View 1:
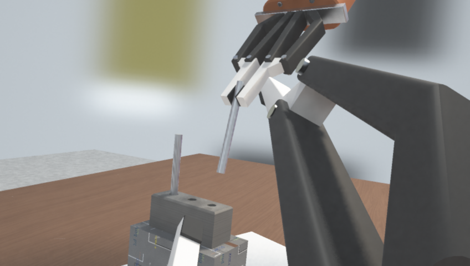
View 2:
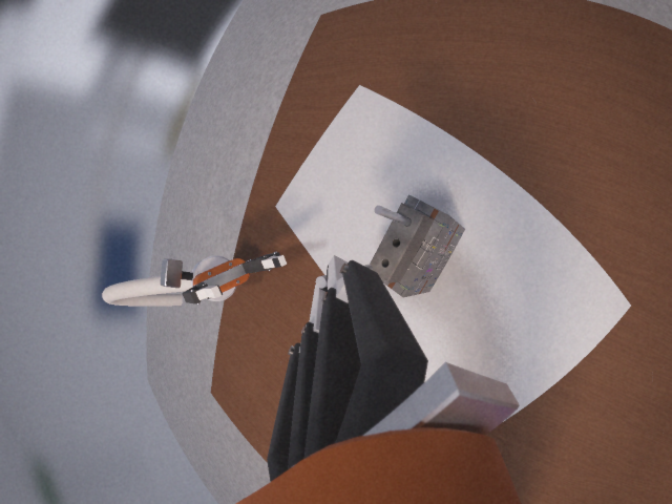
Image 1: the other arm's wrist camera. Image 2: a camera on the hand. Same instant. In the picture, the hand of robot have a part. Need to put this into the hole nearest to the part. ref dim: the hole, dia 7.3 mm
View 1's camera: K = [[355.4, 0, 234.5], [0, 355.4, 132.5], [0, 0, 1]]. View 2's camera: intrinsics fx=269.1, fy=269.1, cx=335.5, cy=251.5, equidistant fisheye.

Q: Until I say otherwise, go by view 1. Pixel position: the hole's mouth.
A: [211, 205]
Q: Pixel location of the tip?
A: [220, 172]
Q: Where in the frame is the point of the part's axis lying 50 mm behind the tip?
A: [234, 111]
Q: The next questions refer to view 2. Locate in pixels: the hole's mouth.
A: [385, 263]
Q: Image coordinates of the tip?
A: [368, 268]
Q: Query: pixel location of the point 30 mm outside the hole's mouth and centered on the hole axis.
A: [367, 261]
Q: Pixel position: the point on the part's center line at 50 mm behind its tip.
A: [340, 276]
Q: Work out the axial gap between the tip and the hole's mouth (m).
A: 0.0264 m
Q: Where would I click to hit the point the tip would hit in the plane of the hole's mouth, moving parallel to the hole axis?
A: [384, 268]
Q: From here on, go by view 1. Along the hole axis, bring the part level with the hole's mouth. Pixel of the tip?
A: [217, 205]
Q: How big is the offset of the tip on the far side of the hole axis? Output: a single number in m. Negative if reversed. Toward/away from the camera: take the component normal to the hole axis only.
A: -0.0011
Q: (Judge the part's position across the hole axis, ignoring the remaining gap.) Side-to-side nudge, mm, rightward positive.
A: -4.7 mm
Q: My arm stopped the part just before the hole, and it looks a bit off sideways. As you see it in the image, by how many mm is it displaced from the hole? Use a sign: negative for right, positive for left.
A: -4.7 mm
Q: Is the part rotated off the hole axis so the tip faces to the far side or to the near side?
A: Near side
